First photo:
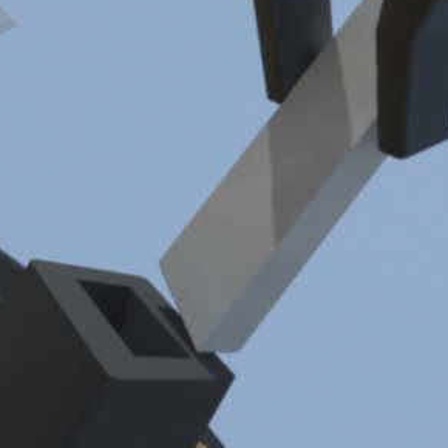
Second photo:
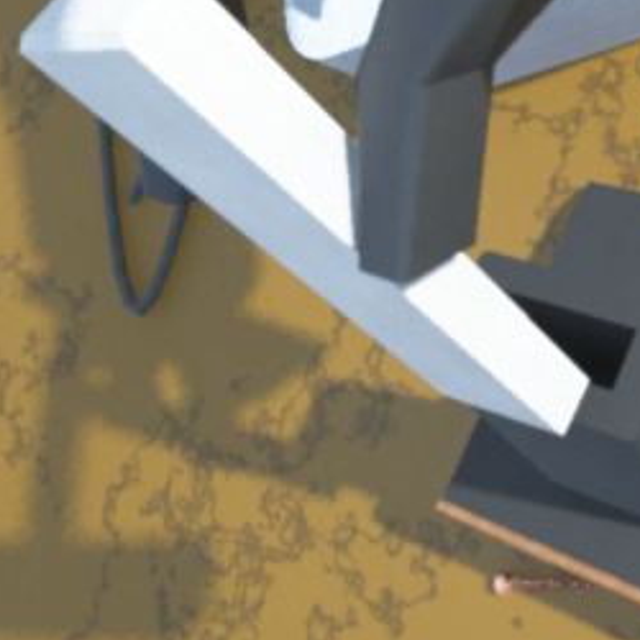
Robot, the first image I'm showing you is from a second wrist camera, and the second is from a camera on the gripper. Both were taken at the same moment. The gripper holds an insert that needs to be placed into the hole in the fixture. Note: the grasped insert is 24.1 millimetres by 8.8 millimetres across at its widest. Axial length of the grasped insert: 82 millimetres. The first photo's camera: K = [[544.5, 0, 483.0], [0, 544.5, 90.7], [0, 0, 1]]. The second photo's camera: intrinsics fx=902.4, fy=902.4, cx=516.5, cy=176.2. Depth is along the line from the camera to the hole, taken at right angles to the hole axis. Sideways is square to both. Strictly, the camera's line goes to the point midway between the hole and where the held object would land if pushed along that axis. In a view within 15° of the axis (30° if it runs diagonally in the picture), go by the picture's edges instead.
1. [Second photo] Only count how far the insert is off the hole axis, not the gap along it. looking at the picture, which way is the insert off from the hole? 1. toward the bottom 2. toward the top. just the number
1
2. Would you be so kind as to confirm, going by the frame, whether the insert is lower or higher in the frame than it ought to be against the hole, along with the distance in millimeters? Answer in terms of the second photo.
Lower, 9.5 mm
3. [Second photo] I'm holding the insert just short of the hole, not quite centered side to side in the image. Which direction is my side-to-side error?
Leftward.
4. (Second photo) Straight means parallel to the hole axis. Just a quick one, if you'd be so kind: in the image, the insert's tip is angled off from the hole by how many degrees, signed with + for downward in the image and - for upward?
+7°
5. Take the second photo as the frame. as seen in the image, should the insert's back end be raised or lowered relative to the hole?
it should be lowered.
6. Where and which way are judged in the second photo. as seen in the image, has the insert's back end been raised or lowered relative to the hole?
it's been raised.
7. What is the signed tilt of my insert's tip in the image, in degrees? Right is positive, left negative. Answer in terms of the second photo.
10°
